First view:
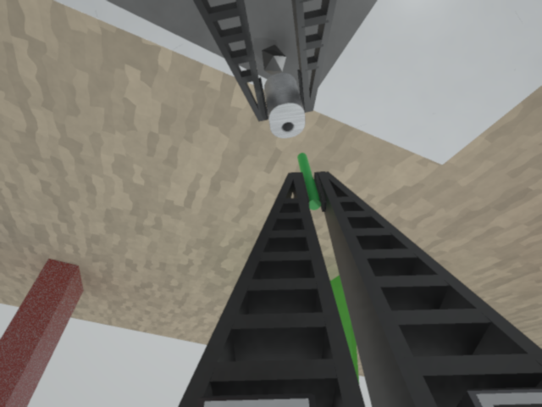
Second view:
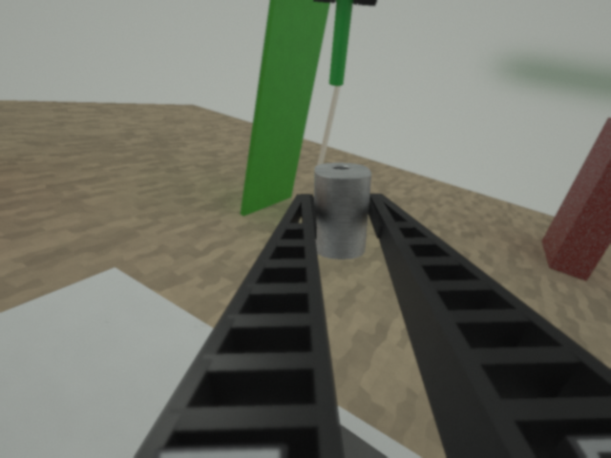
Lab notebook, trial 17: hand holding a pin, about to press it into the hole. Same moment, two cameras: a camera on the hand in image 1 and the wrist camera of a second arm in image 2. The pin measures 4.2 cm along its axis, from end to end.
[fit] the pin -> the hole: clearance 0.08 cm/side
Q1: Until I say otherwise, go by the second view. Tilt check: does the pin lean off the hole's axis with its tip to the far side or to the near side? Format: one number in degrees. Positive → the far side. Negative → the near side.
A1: +19
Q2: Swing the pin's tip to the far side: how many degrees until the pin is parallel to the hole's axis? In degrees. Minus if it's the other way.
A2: -19
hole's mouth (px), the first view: [287, 127]
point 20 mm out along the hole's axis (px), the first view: [293, 152]
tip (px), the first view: [302, 157]
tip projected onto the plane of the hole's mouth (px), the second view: [332, 169]
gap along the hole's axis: 27.8 mm
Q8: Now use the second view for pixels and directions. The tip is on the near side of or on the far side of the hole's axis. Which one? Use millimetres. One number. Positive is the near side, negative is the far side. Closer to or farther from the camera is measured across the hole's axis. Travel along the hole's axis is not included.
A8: +3.9
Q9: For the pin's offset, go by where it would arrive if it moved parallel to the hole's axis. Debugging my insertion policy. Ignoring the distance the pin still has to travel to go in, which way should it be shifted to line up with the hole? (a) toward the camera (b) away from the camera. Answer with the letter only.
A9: b
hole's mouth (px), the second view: [341, 167]
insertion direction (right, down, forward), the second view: [-0.01, 0.92, 0.38]
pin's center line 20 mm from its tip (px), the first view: [307, 177]
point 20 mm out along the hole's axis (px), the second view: [344, 108]
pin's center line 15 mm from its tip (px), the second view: [341, 31]
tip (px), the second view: [336, 83]
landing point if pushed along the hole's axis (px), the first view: [293, 121]
